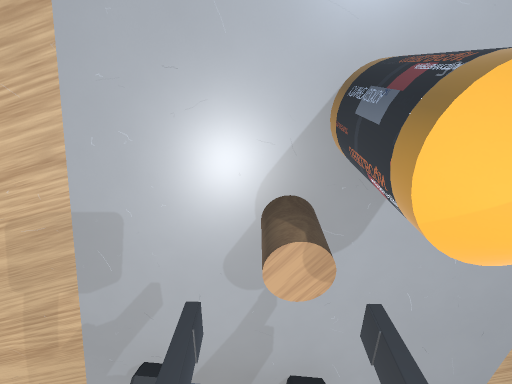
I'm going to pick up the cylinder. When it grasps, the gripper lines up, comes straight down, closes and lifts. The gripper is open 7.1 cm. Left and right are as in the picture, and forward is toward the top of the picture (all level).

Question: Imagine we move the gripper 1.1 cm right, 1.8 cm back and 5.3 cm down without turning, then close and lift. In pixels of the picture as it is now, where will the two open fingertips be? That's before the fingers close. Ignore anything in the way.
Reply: (236, 274) and (348, 275)

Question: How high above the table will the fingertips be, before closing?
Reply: 3.7 cm

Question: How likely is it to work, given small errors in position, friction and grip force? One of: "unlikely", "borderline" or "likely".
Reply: borderline

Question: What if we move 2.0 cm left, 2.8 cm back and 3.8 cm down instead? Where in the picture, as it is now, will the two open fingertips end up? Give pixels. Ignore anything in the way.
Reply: (183, 302) and (301, 304)

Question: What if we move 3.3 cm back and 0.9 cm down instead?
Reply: (209, 352) and (347, 353)

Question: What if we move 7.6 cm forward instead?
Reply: (186, 151) and (394, 153)

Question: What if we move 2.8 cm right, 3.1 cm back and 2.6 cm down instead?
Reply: (263, 322) and (389, 324)

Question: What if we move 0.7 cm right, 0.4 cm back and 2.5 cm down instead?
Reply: (224, 286) and (360, 287)

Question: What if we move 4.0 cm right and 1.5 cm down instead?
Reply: (288, 294) and (433, 295)

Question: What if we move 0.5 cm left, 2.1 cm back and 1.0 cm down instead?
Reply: (199, 334) and (341, 336)
